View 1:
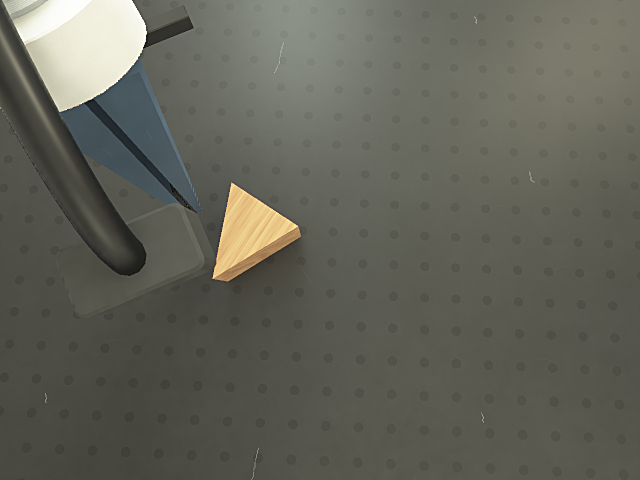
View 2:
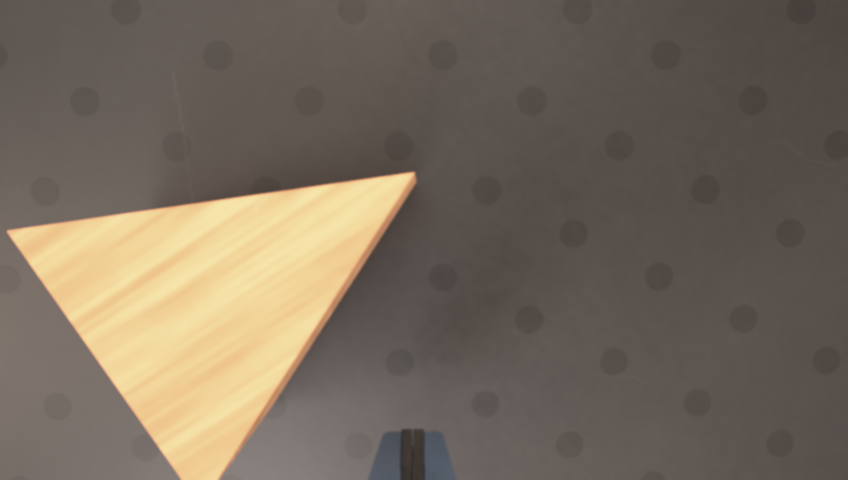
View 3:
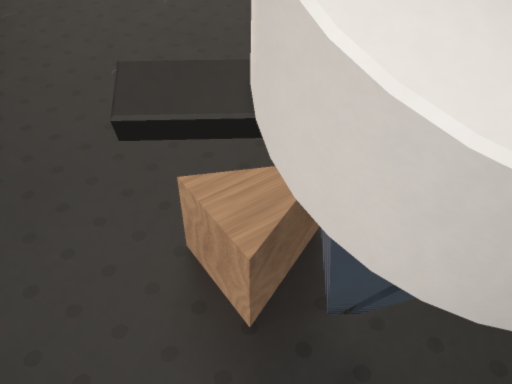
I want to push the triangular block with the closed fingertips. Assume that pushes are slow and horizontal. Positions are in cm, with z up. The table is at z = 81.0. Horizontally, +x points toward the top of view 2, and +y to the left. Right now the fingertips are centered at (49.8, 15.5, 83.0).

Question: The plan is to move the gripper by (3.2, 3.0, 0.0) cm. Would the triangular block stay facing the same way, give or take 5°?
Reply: Yes.
